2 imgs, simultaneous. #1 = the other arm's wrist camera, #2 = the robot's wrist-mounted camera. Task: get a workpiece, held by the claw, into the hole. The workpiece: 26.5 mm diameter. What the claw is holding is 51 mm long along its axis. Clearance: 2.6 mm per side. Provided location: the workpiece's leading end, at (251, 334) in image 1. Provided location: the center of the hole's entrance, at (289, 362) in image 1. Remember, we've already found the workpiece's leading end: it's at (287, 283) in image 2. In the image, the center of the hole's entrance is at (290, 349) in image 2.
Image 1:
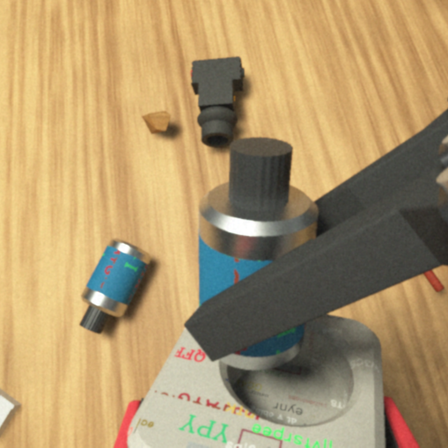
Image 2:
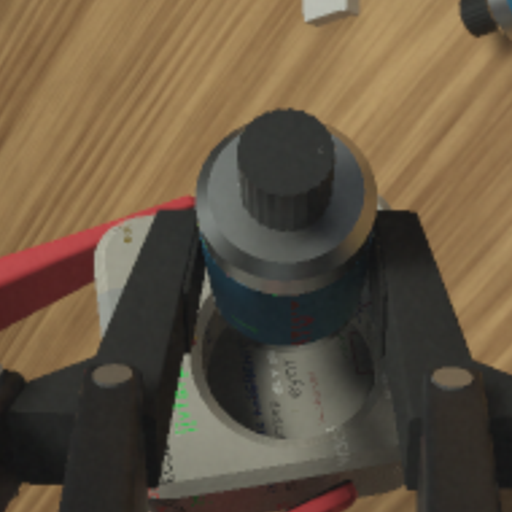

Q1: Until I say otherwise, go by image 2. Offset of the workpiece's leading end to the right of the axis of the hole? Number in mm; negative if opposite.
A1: 0
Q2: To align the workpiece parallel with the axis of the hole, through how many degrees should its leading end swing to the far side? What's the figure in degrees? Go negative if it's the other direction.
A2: -1.0
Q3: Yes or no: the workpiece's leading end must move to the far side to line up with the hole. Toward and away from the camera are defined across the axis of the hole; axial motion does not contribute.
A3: no
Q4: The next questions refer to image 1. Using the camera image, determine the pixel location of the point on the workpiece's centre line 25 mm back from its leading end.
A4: (255, 250)
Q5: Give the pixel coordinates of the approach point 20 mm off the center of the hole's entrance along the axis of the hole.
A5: (294, 297)
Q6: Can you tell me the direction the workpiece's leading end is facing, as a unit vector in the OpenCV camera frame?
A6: [-0.02, 0.92, 0.39]
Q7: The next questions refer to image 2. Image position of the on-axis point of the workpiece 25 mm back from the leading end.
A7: (286, 227)
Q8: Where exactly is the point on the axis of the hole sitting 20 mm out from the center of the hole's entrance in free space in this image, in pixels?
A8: (290, 310)
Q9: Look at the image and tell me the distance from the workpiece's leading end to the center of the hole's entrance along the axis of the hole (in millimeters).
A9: 5
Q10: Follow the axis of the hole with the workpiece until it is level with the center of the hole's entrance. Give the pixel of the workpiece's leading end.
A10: (287, 293)
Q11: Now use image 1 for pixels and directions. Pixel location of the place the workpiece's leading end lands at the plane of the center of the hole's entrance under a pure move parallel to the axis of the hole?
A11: (250, 350)
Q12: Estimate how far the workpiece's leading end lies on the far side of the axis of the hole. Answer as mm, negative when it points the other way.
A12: 3
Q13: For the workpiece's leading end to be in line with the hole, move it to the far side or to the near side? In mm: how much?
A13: 3 mm to the near side
